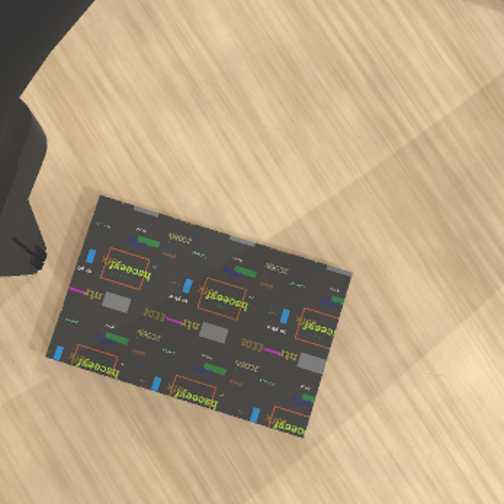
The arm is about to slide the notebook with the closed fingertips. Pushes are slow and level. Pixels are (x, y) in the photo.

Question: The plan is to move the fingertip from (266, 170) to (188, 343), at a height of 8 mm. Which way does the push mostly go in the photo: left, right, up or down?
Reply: down

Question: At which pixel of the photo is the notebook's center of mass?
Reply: (200, 315)

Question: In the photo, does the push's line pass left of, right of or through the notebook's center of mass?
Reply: Through it

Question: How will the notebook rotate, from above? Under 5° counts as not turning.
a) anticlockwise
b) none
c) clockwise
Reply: b
